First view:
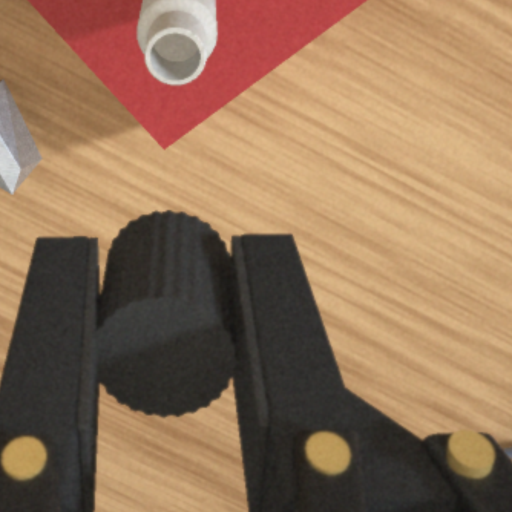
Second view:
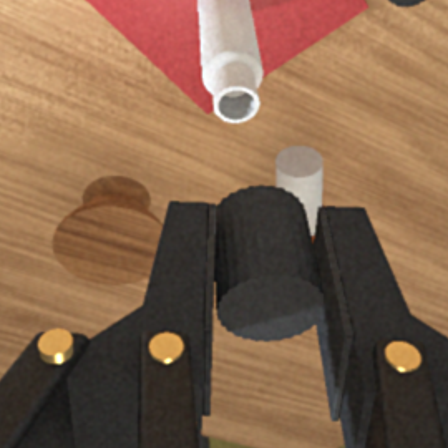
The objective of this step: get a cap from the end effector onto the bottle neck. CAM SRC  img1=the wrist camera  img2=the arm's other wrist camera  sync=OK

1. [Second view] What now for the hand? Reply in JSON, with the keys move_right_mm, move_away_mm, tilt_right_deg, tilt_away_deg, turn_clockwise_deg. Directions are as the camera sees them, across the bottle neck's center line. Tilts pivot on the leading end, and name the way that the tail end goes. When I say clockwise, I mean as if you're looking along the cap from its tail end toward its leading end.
{"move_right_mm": -1.5, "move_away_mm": 13.3, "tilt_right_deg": 0, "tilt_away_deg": 0, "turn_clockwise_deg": 0}
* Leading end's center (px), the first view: (168, 264)
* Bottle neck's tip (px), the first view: (175, 57)
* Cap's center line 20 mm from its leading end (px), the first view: (163, 352)
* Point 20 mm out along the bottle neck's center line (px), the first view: (172, 94)
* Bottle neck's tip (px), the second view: (236, 105)
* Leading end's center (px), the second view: (258, 219)
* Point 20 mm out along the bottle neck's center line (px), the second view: (242, 152)
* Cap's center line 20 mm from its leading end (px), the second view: (270, 304)
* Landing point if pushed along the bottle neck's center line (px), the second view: (237, 66)
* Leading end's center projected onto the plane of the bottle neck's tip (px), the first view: (177, 115)

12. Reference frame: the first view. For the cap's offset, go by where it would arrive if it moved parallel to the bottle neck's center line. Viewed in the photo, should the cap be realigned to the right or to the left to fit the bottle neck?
Left

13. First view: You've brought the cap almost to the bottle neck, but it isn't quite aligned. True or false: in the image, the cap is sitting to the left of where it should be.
False
